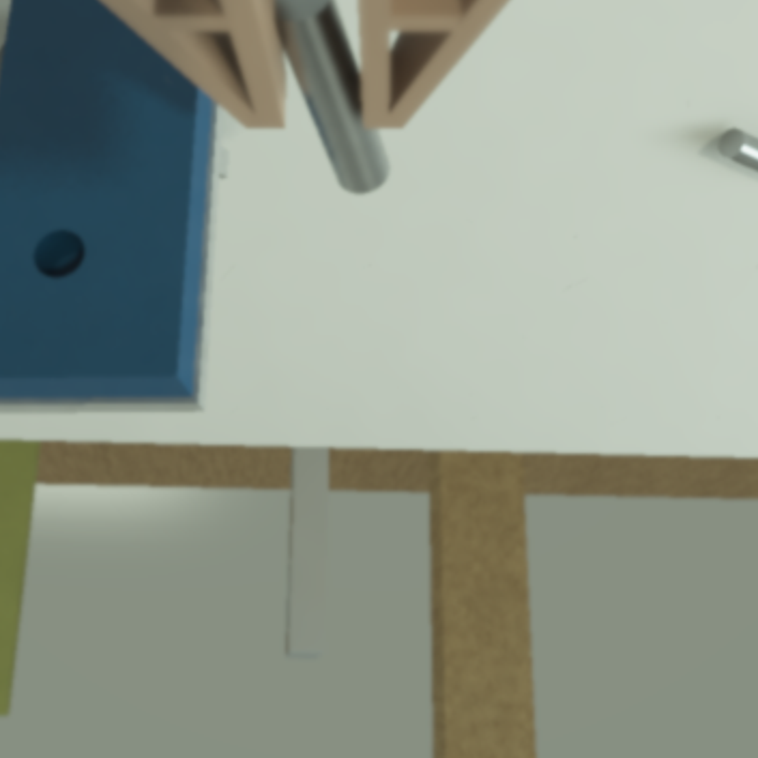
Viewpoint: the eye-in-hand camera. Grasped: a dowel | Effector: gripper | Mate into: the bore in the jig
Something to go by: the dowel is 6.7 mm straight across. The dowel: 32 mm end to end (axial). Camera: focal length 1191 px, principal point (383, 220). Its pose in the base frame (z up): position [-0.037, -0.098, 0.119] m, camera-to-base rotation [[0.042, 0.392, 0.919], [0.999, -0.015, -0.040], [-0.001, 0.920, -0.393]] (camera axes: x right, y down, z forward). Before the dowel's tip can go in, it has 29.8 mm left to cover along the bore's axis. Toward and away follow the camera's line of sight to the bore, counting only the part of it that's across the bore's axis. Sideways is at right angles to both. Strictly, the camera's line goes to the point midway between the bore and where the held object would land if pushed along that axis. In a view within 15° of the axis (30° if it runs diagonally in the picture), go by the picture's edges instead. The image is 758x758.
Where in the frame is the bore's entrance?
(59, 253)

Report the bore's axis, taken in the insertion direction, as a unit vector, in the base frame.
[1.00, 0.00, 0.00]

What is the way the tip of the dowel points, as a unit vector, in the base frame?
[0.98, 0.14, 0.13]

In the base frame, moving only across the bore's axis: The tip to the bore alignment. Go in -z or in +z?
-z

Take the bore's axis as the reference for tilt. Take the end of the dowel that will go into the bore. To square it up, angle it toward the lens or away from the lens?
Away from the lens

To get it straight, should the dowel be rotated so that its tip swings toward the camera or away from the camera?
Away from the camera

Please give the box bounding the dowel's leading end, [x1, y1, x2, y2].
[335, 147, 390, 194]

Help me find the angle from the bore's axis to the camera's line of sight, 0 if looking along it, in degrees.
27.7

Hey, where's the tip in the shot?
(362, 170)

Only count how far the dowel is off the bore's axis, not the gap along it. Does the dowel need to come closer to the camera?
No.

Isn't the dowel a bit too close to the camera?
Yes

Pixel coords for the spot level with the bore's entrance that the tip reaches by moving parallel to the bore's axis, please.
(375, 260)

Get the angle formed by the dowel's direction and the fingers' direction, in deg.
15.7

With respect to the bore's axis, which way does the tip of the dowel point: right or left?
right

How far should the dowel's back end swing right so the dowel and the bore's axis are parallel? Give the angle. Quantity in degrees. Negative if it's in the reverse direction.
3.9

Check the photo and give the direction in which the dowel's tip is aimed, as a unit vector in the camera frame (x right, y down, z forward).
[0.18, 0.51, 0.84]

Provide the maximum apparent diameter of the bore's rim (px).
53

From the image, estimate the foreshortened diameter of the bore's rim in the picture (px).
46
